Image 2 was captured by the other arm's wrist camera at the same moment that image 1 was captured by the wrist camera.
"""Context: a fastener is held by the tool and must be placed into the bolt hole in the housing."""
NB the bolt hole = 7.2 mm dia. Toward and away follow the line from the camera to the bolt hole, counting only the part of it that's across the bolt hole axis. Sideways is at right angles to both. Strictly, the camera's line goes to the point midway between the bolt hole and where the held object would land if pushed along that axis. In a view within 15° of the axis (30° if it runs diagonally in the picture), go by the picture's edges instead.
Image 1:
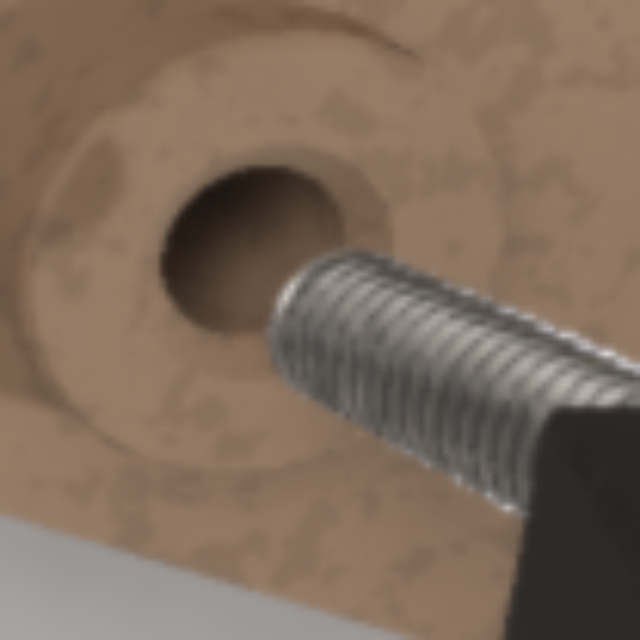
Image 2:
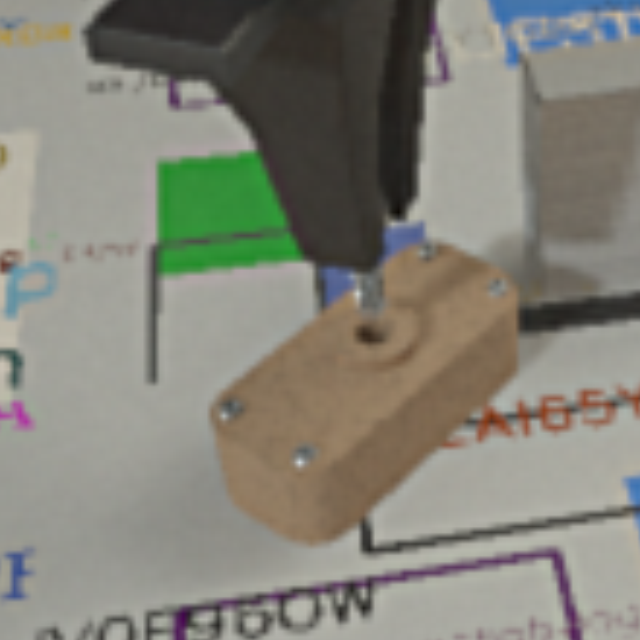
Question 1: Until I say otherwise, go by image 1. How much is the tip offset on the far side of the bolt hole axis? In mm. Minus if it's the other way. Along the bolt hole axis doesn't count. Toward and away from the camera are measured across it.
-0.1
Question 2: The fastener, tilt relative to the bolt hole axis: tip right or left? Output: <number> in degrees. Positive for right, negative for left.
-13
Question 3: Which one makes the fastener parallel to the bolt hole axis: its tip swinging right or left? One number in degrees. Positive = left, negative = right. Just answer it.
-13
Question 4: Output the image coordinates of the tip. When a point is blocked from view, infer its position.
[336, 321]
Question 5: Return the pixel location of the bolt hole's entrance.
[264, 265]
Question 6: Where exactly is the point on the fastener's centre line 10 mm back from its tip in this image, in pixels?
[514, 409]
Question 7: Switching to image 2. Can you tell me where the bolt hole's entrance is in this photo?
[372, 328]
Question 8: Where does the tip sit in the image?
[371, 306]
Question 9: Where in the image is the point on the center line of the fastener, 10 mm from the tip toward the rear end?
[368, 278]
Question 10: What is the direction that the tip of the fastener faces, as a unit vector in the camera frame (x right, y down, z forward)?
[-0.10, 0.56, 0.83]
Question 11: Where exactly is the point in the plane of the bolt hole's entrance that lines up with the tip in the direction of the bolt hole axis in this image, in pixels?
[374, 329]
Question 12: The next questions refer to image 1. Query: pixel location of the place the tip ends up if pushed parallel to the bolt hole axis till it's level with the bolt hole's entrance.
[273, 254]
